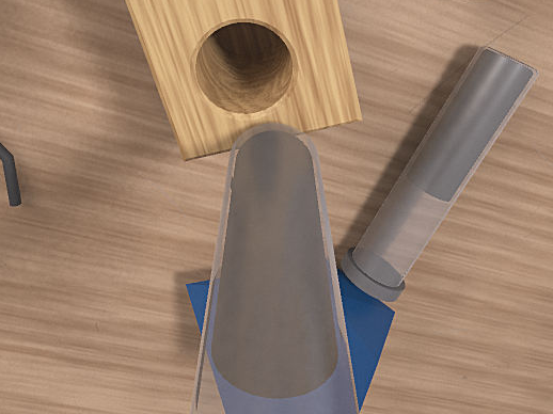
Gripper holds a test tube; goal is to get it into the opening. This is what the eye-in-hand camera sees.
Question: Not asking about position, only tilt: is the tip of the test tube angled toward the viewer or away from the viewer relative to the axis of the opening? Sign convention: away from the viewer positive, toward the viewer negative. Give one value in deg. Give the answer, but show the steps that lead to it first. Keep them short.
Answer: If it were straight, the test tube would be seen about 30° from end-on
It's seen about 30° from end-on
Its back end leans 30 - 30 = 0°
Final answer: 0

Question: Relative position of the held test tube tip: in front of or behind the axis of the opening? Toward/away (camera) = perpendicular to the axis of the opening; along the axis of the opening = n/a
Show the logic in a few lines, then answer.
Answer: Tip at (273, 161), opening at (243, 71)
Gap along the axis ≈ 1.5 mm
Pushed straight in, it lands at (273, 158)
Its miss has a component of 87.0 px away from the viewer
Scale that way ≈ 3.96 px/mm
Offset = 87.0 / 3.96 = 22.0 mm
Final answer: Behind

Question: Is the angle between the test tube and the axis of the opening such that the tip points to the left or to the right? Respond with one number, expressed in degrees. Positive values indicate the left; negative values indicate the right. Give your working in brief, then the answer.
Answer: Tip at (273, 161)
50 mm back along its center line: (273, 327)
If it were straight, that would be at (283, 327)
The difference has a component of 9.7 px to the left
At about 6.73 px/mm, that's 9.7 / 6.73 = 1.4 mm
Its back end leans asin(1.4 / 50) = 2° that way, so its tip points to the right
Final answer: -2
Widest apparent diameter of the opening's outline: 98 px
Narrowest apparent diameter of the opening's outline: 92 px
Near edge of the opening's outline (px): (242, 23)
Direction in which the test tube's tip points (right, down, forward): [0.08, -0.41, 0.91]
